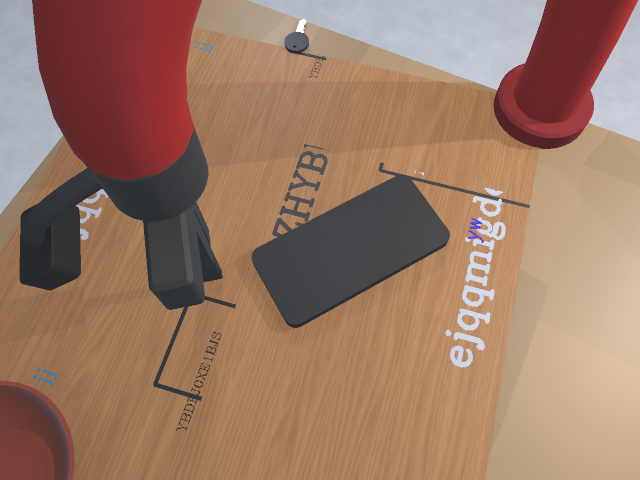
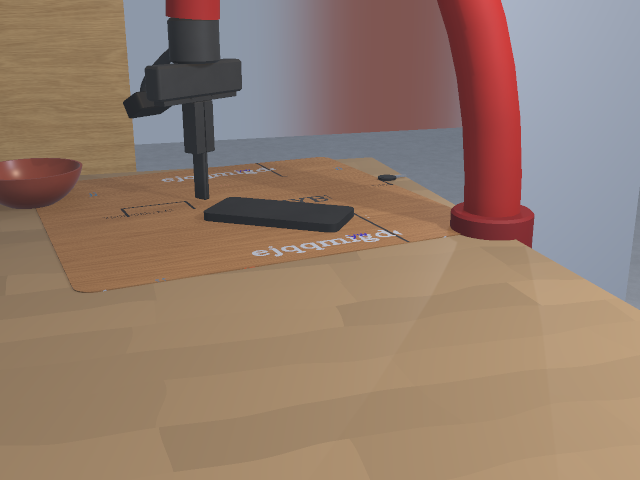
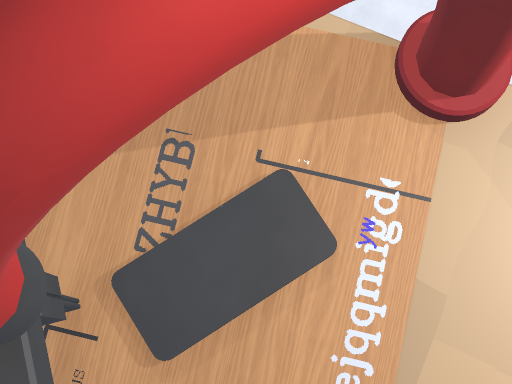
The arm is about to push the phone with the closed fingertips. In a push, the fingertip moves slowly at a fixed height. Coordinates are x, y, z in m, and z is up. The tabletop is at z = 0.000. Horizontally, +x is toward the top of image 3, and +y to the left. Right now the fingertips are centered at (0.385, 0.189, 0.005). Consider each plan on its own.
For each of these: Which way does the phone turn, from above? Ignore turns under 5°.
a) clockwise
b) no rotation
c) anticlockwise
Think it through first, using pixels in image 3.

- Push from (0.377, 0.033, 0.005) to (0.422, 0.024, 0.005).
Center of mass: (224, 263)
Path: (275, 317) to (286, 257)
Looking along the push, its line passes 0.045 m right of the center of mass.
Pushing on the right turns it counterclockwise.
Answer: c

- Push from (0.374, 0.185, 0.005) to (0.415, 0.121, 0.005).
Center of mass: (224, 263)
Path: (72, 321) to (159, 266)
Looking along the push, its line passes 0.025 m left of the center of mass.
Pushing on the left turns it clockwise.
Answer: a

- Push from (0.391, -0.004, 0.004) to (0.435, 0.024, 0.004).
Center of mass: (224, 263)
Path: (324, 297) to (287, 240)
Looking along the push, its line passes 0.049 m right of the center of mass.
Pushing on the right turns it counterclockwise.
Answer: c
